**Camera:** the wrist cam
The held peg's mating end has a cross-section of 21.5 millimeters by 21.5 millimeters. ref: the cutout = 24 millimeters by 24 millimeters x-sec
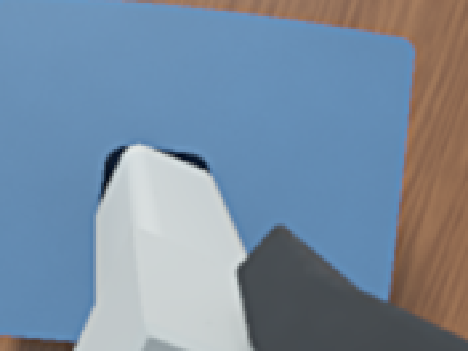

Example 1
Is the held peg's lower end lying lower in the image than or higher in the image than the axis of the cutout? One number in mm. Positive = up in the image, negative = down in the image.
-1
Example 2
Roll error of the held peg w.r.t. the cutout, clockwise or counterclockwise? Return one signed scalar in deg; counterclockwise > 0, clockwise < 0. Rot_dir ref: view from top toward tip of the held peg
-18
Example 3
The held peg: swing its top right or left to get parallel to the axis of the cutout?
Left
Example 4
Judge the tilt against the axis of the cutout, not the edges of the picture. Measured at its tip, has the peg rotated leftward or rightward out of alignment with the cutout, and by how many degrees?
Leftward, 4°
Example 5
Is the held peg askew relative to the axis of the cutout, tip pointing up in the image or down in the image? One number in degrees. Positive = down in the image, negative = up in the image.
-21
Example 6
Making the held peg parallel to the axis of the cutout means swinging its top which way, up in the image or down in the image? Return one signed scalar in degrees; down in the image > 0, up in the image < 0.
-21
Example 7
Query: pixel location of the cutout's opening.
[153, 201]
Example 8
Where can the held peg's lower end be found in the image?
[155, 202]
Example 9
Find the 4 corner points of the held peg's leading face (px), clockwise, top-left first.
[130, 140], [220, 178], [178, 262], [90, 227]
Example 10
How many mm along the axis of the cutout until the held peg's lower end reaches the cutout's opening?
Can't tell exactly when looking along the axis: about 0 to 15 mm. A side view would settle it.
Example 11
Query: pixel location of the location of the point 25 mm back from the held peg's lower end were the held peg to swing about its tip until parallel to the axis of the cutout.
[154, 193]
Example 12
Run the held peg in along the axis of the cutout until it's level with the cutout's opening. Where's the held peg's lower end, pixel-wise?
[155, 204]
